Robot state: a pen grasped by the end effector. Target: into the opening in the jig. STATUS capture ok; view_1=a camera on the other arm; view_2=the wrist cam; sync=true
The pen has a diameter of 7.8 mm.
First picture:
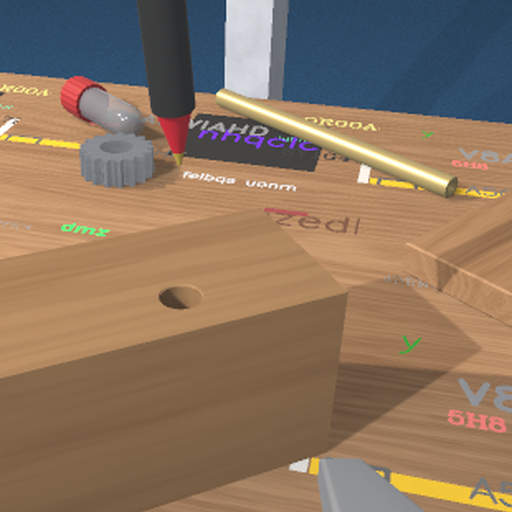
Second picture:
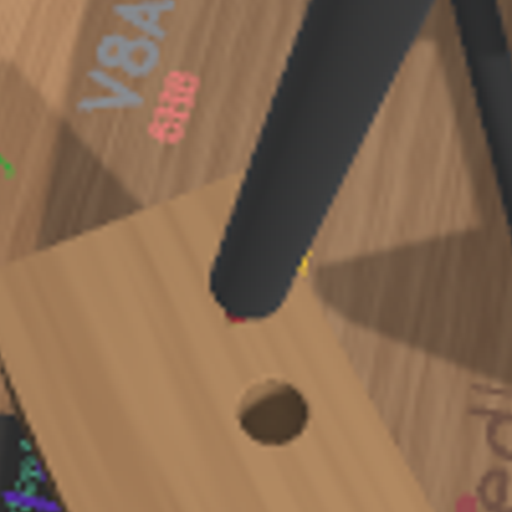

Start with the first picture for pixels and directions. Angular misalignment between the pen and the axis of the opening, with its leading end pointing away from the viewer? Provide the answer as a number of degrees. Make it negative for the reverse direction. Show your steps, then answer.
If it were straight, the pen would be seen about 65° from end-on
It's seen about 58° from end-on
Its upper end leans 65 - 58 = 7° toward the viewer, so its leading end points away from the viewer
=> 7

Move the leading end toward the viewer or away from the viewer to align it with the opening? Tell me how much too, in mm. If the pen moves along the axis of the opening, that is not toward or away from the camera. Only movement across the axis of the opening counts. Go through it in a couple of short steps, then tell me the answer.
The first picture: leading end at [179, 164], opening at [181, 296]
The second picture: leading end at [232, 322], opening at [272, 410]
Let g be the gap along the axis, d the offset away from the first picture's camera, and s the offset to the right in the first picture
s ≈ 0.0 mm
In the first picture it looks 24.0 mm out along the axis: 0.83 g + 0.56 d = 24.0
In the second picture it looks -4.6 mm across the axis (right is positive): -0.99 d - 0.12 s = -4.6
Solving: g = 25.8 mm, d = 4.6 mm
=> toward, 4.6 mm

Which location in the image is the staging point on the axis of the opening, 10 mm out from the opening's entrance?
[180, 252]

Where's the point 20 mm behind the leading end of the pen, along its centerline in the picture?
[168, 60]

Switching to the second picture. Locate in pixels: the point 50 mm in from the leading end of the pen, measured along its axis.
[327, 98]

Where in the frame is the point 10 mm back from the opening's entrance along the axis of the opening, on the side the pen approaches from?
[273, 378]

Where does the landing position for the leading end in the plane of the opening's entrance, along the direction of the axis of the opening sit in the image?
[234, 412]

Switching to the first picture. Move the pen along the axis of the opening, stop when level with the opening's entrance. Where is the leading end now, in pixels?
[180, 283]
